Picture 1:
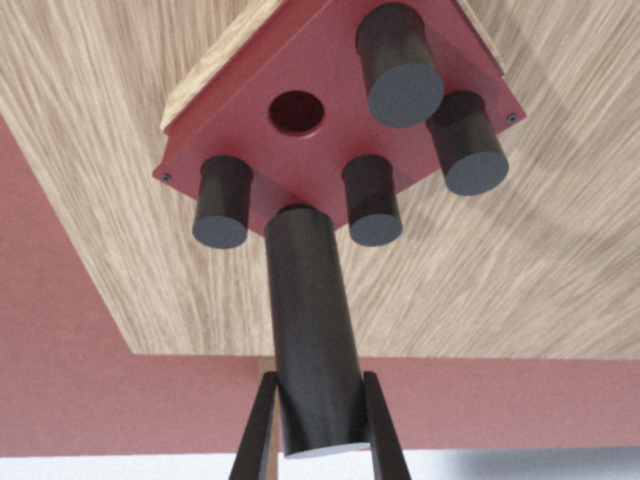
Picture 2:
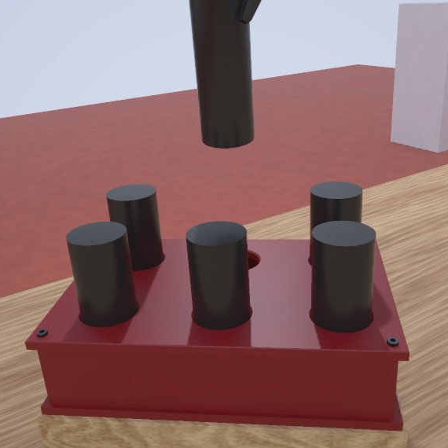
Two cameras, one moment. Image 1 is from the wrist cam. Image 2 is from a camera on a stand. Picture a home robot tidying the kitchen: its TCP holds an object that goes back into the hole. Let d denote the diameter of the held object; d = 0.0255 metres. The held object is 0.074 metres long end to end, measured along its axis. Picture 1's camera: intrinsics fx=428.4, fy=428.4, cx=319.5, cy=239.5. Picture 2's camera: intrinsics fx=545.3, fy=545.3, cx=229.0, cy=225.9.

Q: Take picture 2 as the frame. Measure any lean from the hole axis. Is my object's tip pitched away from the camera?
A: Yes.
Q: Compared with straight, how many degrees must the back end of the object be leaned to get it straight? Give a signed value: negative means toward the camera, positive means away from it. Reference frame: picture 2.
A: +8°
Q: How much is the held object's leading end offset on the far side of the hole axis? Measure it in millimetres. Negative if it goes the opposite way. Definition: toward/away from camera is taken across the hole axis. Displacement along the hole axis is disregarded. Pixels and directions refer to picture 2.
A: +0.1
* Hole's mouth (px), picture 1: (296, 116)
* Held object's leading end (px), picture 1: (298, 229)
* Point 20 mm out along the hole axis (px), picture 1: (297, 145)
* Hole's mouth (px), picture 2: (235, 259)
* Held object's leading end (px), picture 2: (228, 138)
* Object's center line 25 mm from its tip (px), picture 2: (224, 87)
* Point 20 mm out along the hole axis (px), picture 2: (233, 225)
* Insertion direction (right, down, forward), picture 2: [0.05, 0.92, 0.39]
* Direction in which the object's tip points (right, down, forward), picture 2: [0.06, 0.86, 0.51]
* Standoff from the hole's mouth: 65.9 mm
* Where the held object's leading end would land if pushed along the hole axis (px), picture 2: (235, 259)
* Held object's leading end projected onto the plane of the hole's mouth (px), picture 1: (296, 115)
